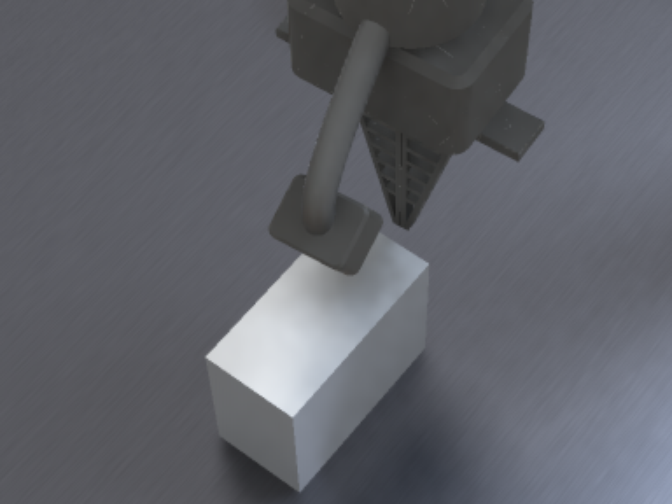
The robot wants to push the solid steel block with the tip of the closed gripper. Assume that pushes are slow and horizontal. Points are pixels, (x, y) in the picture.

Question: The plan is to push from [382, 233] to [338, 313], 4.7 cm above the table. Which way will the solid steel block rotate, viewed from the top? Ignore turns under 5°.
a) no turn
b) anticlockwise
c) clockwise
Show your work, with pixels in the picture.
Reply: In the picture, it goes mostly down.
The center of mass is at [321, 352]. Projected to the push's height, it's at [320, 343].
The push's line passes through the center of mass.
Pushing down, through the center of mass, slides it with almost no turn.
Answer: a
